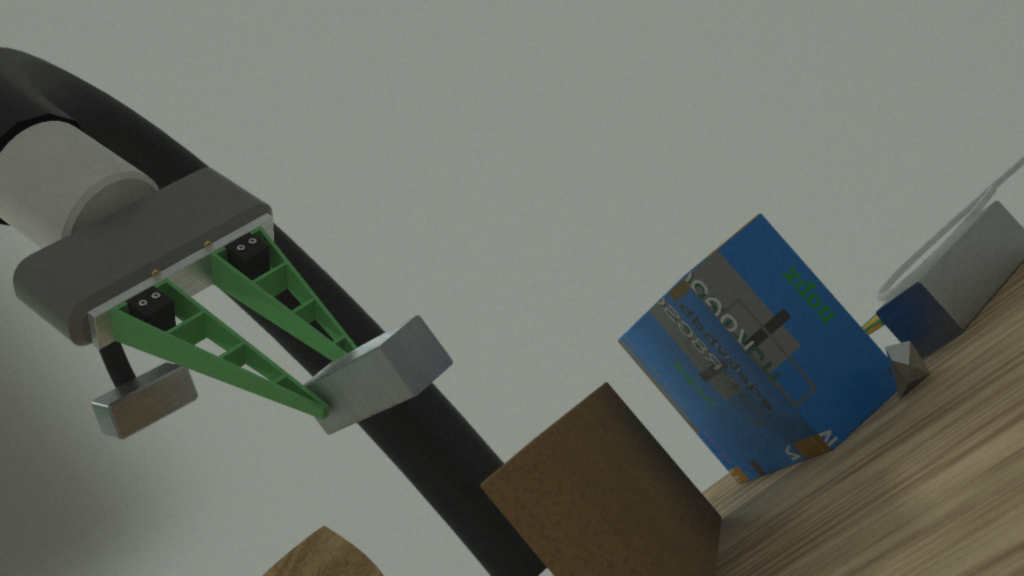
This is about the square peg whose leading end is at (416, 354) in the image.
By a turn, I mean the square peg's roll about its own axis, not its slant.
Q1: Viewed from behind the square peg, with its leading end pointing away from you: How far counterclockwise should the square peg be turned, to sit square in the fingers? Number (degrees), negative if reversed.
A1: 4
